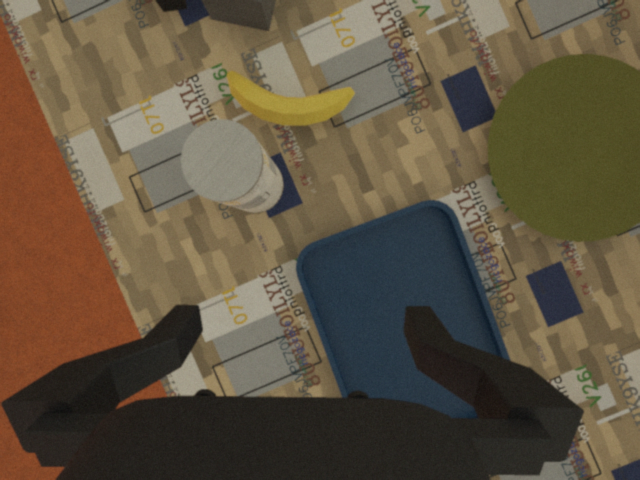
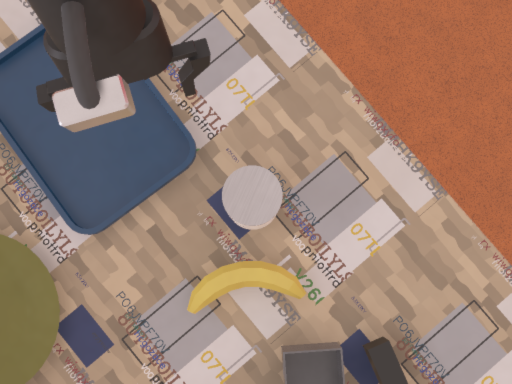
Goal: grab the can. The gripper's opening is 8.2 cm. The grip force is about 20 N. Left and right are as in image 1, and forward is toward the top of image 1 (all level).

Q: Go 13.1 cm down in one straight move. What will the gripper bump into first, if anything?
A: Nothing
